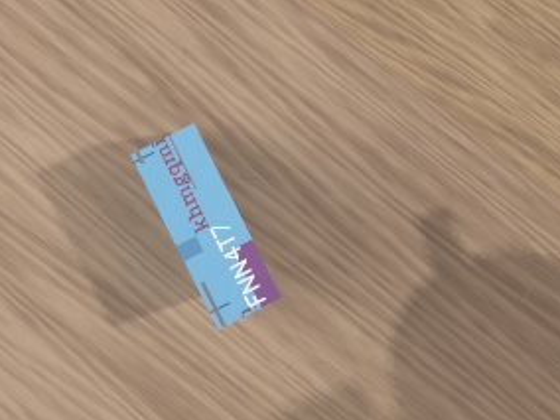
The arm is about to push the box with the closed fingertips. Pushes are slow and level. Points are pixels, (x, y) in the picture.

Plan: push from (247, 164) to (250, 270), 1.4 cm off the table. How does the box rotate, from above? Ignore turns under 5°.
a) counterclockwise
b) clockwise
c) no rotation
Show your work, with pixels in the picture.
In the picture, it goes mostly down.
The center of mass is at (202, 217). Projected to the push's height, it's at (200, 213).
The push's line passes right of the center of mass.
Pushing down, right of the center of mass, turns it clockwise.
Answer: b
